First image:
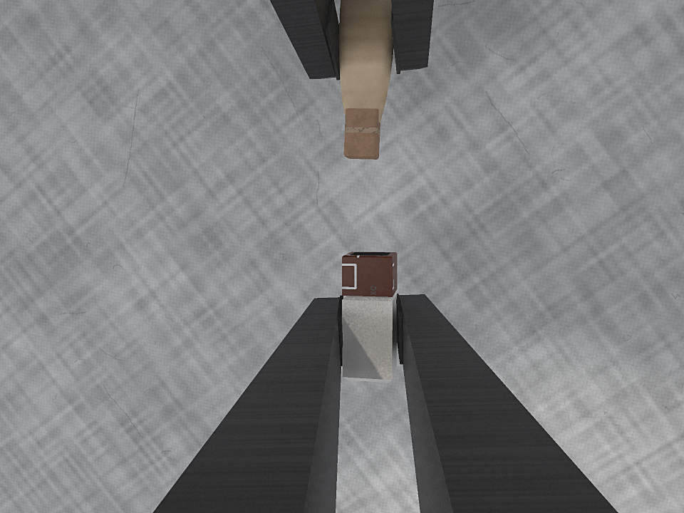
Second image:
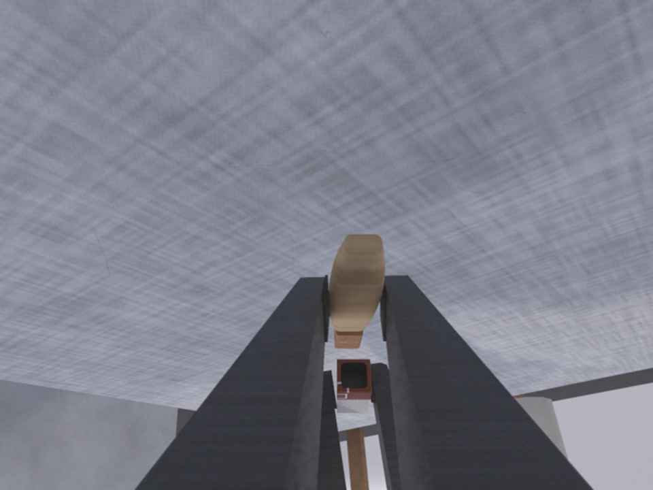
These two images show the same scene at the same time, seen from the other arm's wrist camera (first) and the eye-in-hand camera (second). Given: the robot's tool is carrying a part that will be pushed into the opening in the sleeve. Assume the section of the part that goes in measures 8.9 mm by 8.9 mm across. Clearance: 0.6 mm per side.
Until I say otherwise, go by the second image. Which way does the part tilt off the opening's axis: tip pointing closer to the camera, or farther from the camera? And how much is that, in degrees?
0°
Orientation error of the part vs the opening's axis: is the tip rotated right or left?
left
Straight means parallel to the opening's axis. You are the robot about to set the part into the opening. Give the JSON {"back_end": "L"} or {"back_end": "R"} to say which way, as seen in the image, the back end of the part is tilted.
{"back_end": "R"}
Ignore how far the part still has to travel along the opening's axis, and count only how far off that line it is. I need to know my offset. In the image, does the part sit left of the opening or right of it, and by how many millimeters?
Left of it, 4 mm
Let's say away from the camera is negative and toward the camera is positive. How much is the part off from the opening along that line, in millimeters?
-5 mm
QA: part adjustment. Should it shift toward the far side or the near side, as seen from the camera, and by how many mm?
Near side, 5 mm
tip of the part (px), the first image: [361, 157]
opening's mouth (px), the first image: [370, 253]
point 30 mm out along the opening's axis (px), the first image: [370, 140]
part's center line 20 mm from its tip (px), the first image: [364, 83]
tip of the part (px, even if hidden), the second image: [346, 337]
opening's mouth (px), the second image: [354, 375]
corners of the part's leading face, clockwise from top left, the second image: [334, 325], [358, 325], [359, 348], [334, 348]
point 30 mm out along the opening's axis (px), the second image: [356, 348]
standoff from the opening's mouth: 26 mm
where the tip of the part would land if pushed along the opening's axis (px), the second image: [345, 361]
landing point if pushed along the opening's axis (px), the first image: [361, 252]
